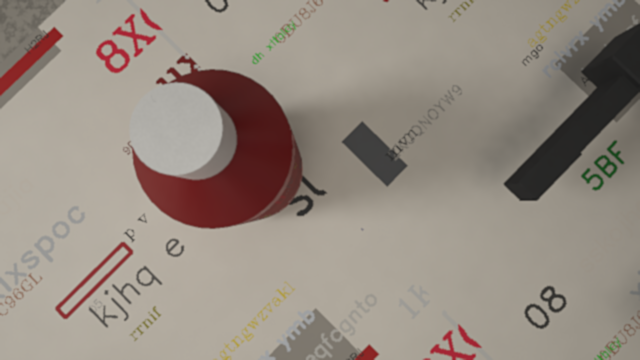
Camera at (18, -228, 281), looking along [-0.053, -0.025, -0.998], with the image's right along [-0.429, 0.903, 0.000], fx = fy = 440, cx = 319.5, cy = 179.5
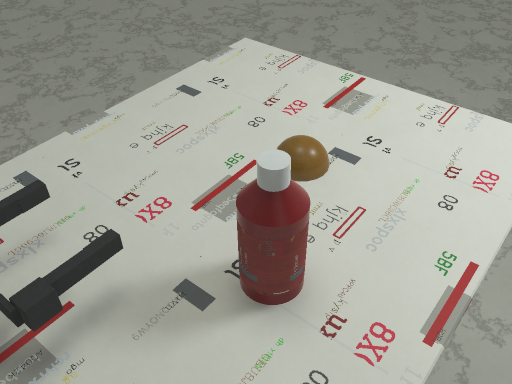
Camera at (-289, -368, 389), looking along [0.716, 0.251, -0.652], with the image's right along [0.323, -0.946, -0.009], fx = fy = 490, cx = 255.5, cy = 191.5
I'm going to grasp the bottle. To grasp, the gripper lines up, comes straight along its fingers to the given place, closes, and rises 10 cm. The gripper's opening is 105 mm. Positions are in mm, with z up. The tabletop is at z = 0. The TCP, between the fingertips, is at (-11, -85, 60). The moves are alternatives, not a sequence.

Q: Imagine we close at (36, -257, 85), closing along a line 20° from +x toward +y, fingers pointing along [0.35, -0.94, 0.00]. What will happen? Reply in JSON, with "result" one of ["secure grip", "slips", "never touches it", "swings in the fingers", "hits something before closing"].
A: {"result": "hits something before closing"}

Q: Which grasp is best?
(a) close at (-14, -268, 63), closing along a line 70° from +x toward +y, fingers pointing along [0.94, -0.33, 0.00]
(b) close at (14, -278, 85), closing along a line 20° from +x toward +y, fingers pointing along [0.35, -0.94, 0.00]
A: (b)

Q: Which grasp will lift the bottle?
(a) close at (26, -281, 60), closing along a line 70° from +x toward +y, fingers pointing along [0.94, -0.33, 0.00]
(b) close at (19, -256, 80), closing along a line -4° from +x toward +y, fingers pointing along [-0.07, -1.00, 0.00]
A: (a)
